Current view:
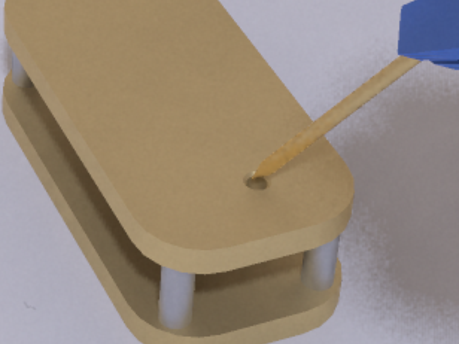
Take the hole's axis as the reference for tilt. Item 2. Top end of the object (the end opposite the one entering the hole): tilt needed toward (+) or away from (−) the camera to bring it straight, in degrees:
-10°

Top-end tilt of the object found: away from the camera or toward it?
The top end is tilted 10° toward the camera.

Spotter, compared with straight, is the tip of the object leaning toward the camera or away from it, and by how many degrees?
Away from the camera, 10°

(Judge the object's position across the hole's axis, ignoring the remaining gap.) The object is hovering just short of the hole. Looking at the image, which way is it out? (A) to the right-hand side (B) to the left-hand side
B

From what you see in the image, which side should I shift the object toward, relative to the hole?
The right

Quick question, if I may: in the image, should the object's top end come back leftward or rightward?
It should come back 33° leftward.
